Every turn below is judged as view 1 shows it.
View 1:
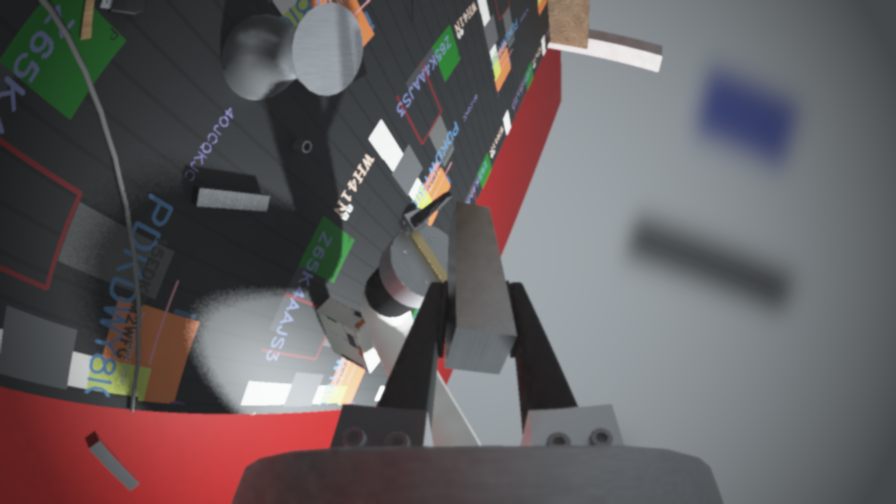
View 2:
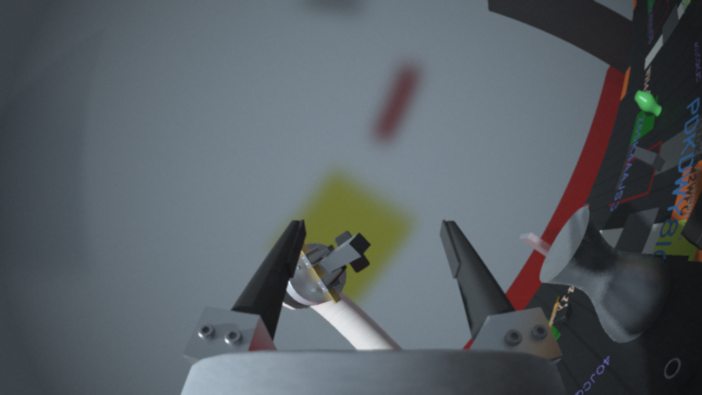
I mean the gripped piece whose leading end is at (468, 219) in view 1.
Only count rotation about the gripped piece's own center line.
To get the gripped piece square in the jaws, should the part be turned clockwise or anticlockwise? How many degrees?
13° anticlockwise
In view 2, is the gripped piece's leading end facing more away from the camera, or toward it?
toward
